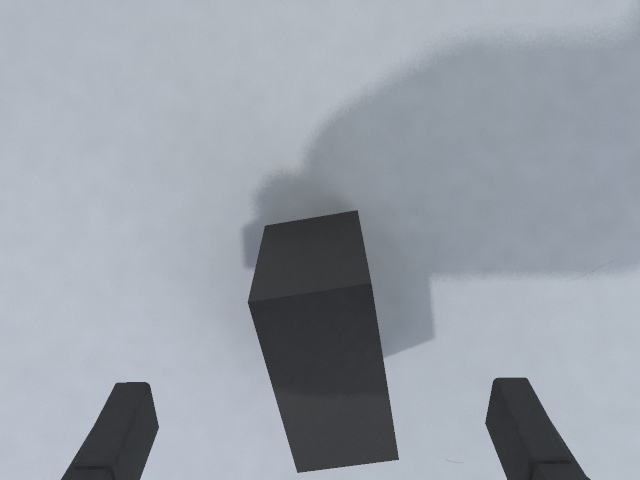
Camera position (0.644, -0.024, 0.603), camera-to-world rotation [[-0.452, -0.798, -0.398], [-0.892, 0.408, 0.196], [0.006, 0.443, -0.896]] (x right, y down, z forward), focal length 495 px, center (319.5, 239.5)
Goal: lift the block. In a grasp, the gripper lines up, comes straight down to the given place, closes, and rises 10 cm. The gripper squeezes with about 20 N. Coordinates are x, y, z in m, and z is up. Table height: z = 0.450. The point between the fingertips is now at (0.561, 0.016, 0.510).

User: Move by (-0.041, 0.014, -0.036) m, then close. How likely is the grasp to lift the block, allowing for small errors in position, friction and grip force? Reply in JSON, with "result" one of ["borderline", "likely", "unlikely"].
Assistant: {"result": "borderline"}
